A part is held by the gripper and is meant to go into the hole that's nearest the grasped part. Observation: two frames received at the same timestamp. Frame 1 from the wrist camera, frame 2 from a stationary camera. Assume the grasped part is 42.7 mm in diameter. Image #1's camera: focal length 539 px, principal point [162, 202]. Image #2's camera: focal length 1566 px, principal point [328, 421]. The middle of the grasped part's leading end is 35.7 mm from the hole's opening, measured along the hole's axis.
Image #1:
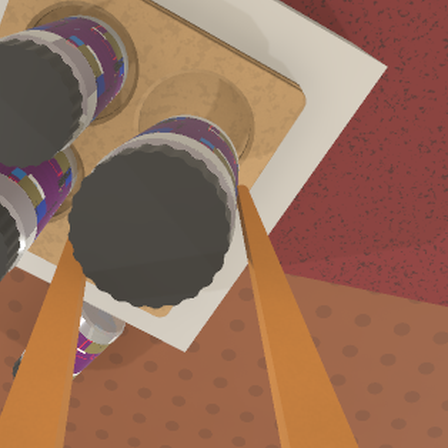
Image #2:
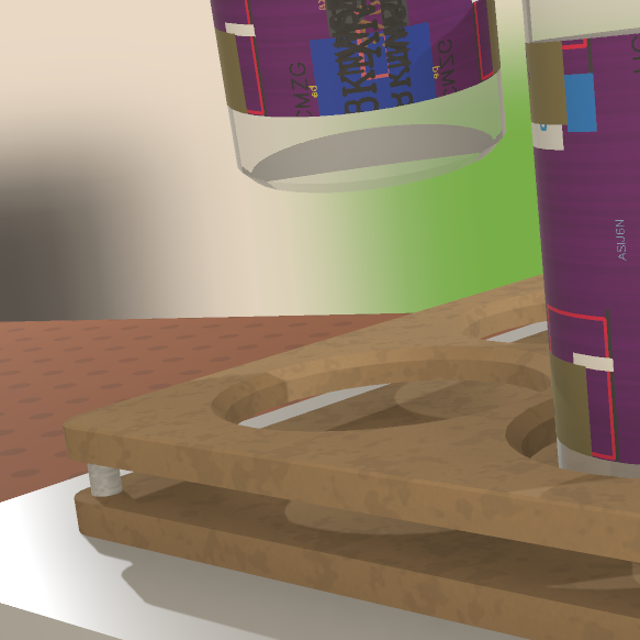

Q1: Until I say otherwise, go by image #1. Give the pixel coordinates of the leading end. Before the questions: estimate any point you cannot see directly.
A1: [186, 167]

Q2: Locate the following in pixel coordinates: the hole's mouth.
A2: [193, 130]

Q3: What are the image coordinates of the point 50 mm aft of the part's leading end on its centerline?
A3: [169, 194]

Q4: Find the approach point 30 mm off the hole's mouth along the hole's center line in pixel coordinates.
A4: [187, 150]

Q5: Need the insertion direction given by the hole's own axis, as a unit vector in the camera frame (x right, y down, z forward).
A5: [0.13, -0.40, 0.91]

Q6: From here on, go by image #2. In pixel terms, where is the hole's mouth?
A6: [385, 384]

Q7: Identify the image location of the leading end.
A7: [372, 156]

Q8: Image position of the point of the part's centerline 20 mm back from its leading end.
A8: [356, 28]

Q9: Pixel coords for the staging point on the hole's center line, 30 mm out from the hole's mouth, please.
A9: [366, 196]

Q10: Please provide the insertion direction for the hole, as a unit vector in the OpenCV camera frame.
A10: [0.11, 0.97, 0.24]

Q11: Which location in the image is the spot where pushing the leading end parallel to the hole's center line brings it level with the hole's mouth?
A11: [395, 376]

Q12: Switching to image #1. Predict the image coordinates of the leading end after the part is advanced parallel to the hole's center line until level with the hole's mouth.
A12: [192, 141]

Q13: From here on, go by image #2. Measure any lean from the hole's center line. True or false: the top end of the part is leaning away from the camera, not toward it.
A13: False

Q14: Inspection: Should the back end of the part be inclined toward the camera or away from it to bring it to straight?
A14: The back end should be inclined 10° away from the camera.

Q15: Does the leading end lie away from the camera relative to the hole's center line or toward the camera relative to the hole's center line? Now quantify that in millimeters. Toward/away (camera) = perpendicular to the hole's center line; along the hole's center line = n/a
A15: Away, 5 mm

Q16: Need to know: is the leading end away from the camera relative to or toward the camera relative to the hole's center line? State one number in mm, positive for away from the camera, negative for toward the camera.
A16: 5

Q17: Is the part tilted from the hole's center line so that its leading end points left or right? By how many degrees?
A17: Right, 1°
